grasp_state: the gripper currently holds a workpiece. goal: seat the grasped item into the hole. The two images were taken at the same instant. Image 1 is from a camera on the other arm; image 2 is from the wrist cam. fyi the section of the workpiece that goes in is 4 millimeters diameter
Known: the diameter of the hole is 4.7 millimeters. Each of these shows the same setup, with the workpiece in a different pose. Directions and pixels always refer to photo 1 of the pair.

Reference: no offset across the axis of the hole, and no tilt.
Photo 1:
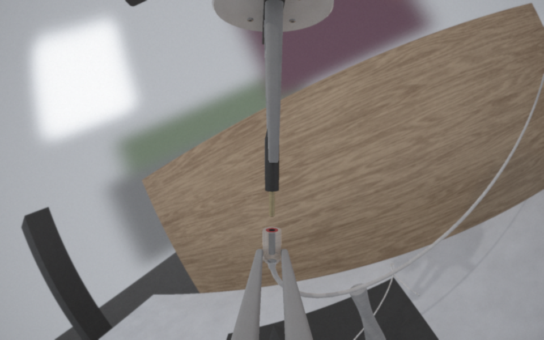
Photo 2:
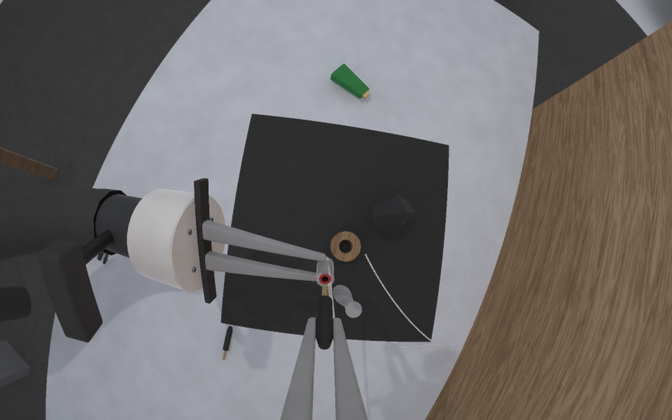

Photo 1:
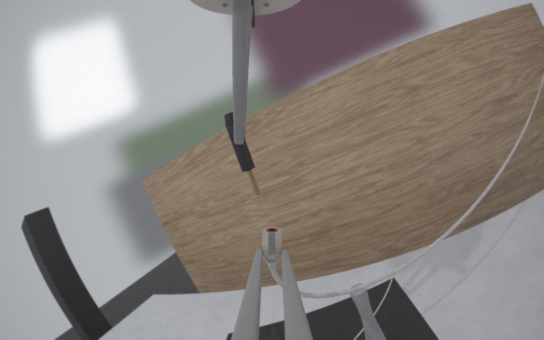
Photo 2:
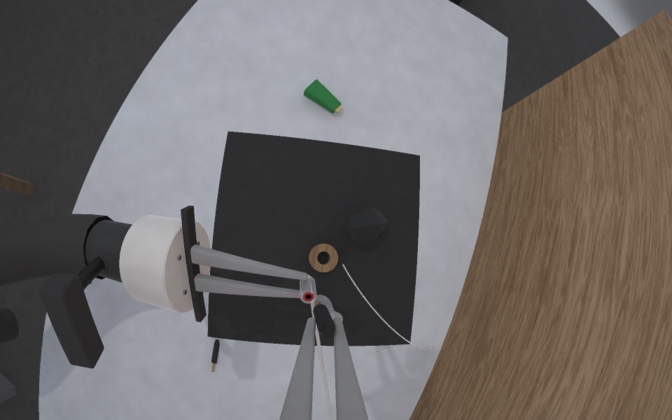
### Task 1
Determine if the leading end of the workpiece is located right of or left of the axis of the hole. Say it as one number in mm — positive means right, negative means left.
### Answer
-9
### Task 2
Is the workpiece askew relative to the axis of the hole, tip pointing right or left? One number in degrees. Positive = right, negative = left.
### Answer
+20
